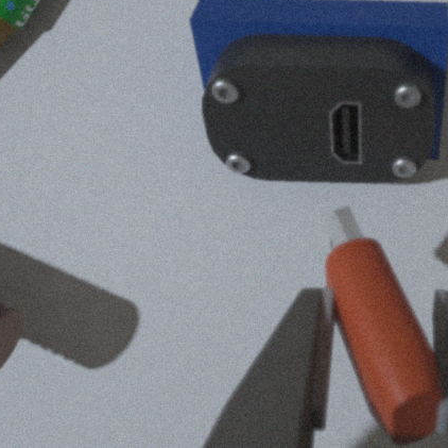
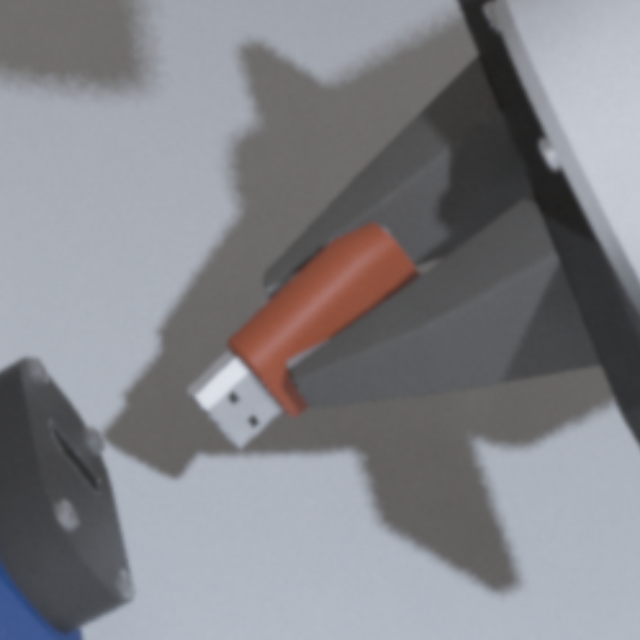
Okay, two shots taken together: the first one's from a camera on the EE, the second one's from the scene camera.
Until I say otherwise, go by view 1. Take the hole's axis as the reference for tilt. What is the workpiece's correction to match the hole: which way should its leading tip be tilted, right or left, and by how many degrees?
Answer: Right, 21 degrees

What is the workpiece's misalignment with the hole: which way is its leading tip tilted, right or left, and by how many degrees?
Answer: Left, 21 degrees

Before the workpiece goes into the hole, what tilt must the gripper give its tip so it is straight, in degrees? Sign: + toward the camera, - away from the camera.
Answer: +5°

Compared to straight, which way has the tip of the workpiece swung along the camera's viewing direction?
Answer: Away from the camera

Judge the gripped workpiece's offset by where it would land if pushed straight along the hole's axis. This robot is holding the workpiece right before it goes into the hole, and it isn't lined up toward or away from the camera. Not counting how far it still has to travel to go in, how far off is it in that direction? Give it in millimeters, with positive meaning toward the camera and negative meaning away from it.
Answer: -6.4 mm

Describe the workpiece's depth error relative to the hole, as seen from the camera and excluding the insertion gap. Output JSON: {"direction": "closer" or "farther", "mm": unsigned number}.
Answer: {"direction": "farther", "mm": 6.4}

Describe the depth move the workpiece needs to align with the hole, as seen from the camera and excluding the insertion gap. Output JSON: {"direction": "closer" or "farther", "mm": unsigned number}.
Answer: {"direction": "closer", "mm": 6.4}
